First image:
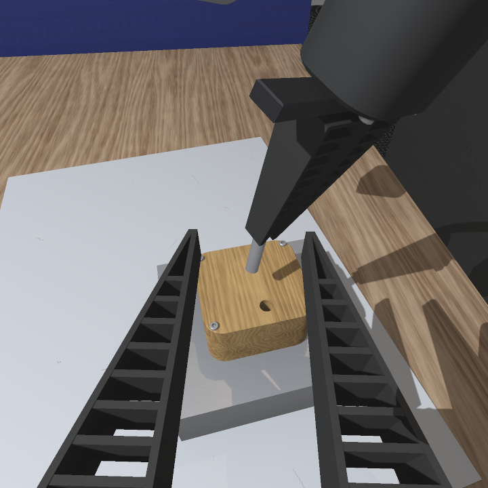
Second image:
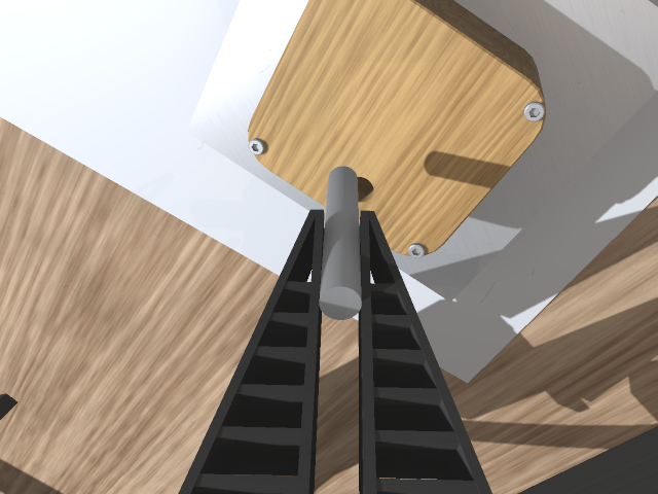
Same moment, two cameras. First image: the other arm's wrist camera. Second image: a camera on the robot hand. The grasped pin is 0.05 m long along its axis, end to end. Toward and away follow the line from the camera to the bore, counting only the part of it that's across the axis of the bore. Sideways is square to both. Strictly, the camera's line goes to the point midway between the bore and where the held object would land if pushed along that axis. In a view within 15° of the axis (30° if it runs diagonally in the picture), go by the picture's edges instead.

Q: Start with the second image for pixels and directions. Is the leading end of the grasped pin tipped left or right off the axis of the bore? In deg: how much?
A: Left, 13°
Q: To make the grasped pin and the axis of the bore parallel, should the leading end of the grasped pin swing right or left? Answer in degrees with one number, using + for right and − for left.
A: 13
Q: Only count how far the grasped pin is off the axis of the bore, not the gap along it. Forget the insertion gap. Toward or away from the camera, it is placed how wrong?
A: Too much toward the camera
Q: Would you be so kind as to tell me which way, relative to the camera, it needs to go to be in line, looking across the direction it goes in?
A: Away from the camera
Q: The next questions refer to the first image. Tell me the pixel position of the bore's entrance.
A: (266, 305)
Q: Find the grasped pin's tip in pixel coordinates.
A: (251, 269)
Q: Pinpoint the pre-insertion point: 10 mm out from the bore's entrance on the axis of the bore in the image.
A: (267, 296)
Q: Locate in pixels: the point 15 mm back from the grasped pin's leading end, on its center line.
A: (257, 249)
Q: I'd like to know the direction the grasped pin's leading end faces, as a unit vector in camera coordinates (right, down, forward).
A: [-0.19, 0.76, 0.62]
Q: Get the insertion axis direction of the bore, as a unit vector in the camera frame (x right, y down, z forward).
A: [0.00, 0.67, 0.74]
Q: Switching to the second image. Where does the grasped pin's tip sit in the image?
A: (342, 179)
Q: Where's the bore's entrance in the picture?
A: (360, 189)
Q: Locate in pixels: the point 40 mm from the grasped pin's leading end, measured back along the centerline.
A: (341, 271)
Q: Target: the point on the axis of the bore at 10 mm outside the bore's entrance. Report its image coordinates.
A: (352, 204)
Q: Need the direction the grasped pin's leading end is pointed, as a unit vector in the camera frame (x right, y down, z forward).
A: [0.02, -0.53, 0.85]
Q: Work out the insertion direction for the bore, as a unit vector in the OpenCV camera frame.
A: [0.26, -0.50, 0.83]
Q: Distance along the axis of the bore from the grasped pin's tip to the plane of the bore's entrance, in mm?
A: 23 mm
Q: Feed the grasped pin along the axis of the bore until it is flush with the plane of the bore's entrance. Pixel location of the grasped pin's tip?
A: (362, 147)
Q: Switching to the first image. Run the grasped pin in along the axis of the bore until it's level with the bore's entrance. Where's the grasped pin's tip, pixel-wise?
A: (251, 291)
